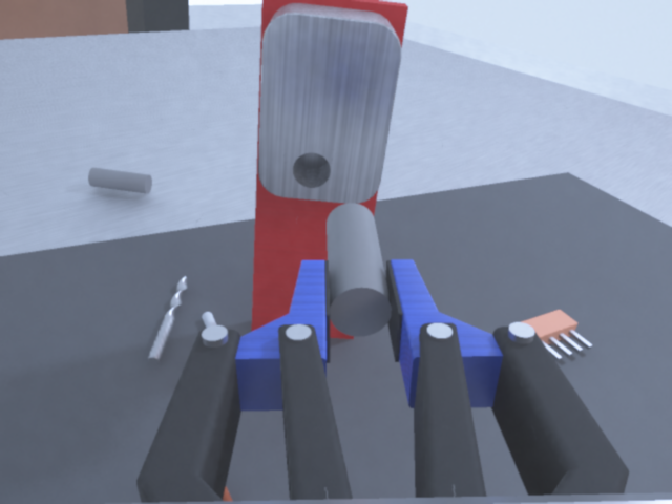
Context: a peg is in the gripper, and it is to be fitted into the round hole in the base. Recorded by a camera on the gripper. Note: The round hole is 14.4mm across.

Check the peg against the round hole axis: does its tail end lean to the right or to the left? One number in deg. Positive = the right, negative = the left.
1
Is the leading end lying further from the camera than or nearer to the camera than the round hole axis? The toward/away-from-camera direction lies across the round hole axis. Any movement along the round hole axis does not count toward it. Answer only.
Nearer
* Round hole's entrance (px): (311, 170)
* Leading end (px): (350, 224)
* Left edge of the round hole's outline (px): (292, 170)
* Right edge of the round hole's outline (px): (330, 170)
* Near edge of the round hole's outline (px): (311, 152)
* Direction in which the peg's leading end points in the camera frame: [-0.03, -0.53, 0.85]
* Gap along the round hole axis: 53.8 mm
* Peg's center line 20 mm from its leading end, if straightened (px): (353, 263)
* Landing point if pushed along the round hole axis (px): (345, 153)
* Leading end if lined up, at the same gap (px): (306, 245)
